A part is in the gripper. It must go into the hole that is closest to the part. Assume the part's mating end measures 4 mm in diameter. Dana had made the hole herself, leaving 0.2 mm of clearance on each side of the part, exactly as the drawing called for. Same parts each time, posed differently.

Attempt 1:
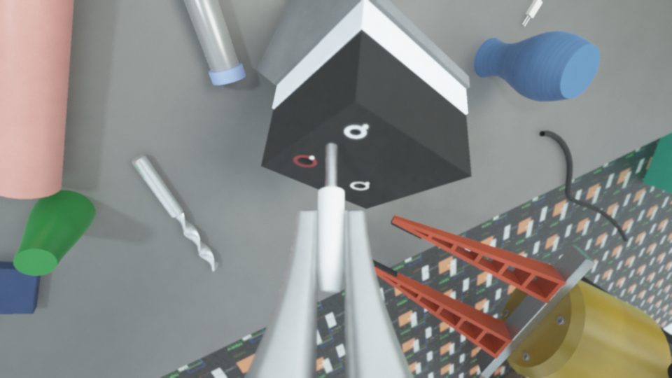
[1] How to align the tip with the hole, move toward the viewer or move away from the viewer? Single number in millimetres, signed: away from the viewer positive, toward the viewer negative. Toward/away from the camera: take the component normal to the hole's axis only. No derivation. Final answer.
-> -2.1
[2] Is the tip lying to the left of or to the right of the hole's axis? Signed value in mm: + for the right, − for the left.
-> -7.8
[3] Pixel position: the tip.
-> (331, 145)

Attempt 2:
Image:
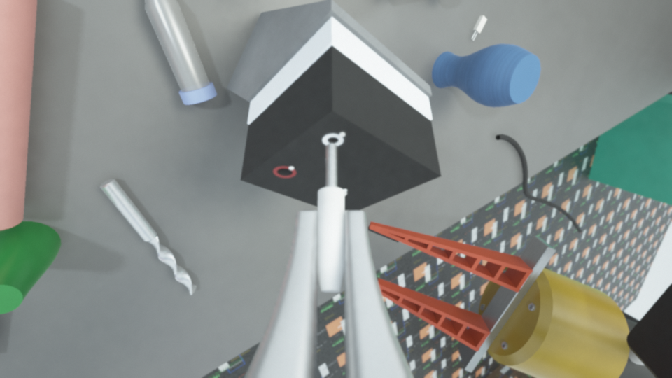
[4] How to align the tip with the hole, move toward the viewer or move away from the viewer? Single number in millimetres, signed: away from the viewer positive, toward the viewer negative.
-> 4.7
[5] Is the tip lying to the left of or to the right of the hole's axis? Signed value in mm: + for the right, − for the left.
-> -0.5
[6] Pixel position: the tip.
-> (331, 145)

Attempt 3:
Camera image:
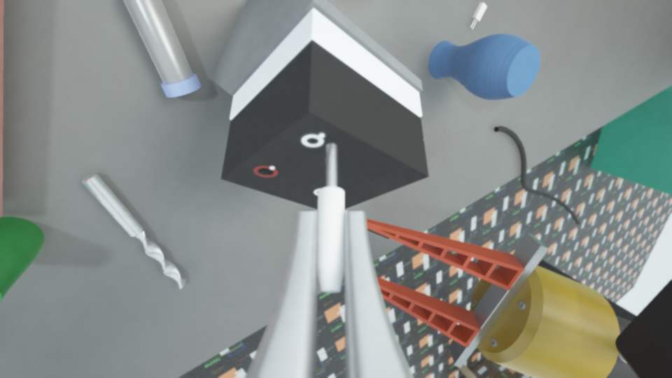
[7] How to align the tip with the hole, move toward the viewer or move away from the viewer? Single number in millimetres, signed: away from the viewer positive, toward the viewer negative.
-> 0.6
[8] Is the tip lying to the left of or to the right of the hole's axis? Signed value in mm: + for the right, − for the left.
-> 6.7
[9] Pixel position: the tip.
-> (331, 145)

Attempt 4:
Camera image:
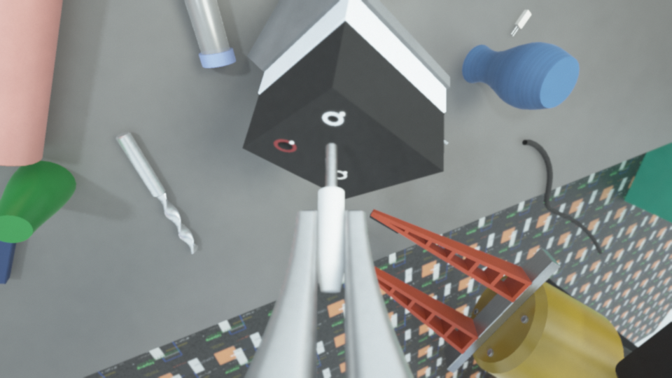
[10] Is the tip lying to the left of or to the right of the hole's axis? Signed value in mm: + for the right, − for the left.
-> 1.2
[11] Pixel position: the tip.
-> (331, 145)

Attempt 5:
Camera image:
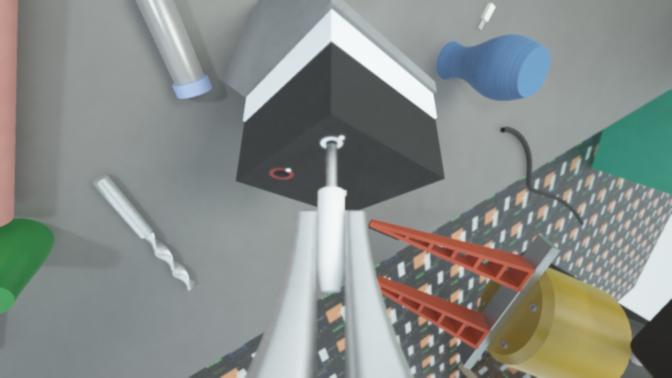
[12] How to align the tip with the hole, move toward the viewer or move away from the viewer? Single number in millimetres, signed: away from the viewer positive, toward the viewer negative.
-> 0.0
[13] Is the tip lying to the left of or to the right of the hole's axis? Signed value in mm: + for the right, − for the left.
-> 0.0
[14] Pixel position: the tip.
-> (331, 145)

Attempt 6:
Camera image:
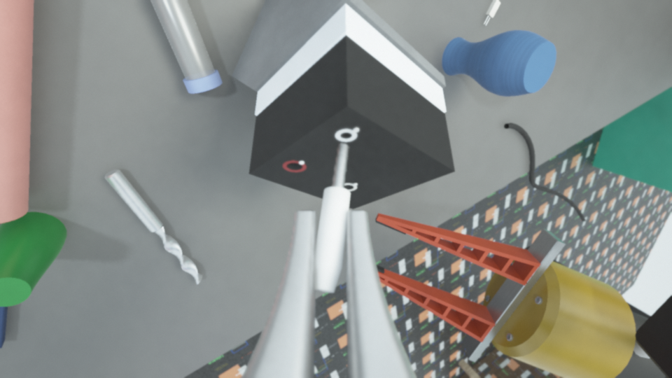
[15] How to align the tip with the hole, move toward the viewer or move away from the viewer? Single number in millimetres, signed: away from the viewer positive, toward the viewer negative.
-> 0.9
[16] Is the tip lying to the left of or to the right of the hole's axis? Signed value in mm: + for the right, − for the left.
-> -1.1
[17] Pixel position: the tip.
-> (343, 145)

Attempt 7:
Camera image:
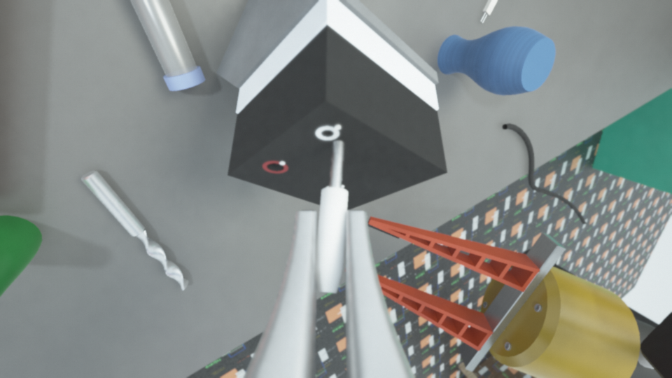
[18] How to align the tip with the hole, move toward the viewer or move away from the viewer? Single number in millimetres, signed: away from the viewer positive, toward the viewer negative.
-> -4.4
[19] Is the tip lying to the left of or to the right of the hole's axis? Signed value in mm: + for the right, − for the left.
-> 3.7
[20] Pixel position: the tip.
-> (338, 141)

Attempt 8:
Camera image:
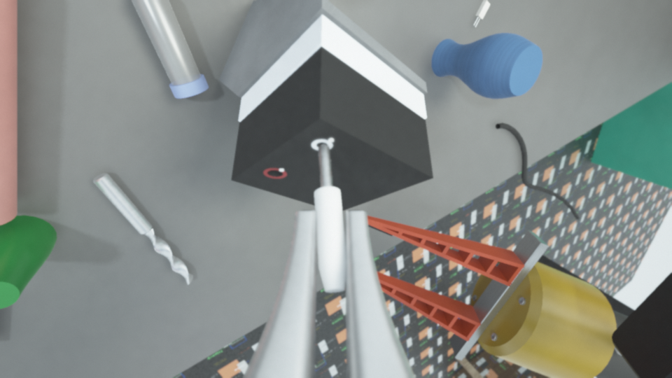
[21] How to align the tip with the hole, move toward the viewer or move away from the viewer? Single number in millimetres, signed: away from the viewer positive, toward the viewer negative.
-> 3.3
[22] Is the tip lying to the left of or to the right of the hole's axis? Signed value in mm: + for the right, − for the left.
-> 0.6
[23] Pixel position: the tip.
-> (323, 146)
